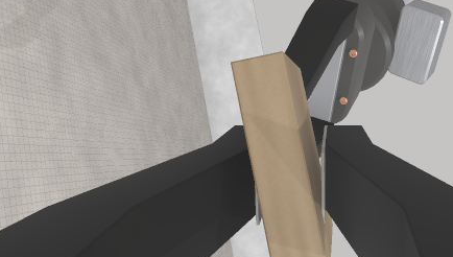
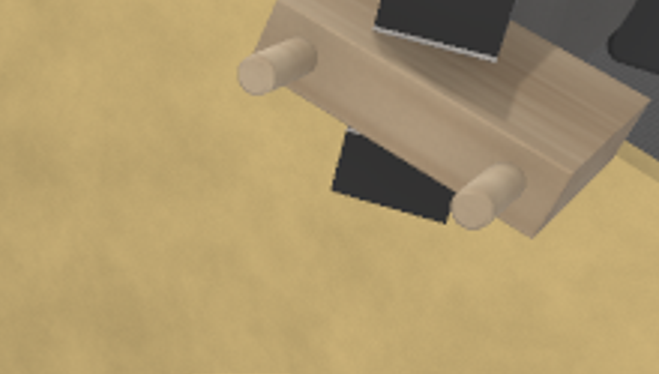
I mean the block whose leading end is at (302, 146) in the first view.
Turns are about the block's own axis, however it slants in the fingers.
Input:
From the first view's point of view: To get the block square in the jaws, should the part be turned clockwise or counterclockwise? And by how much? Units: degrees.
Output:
12.0° clockwise
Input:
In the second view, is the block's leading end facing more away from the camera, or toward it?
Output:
toward
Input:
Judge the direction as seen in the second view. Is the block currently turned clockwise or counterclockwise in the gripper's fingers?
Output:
clockwise
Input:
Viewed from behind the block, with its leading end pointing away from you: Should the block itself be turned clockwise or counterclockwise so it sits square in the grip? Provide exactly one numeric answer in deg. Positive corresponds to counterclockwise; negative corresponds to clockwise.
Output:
-12.0
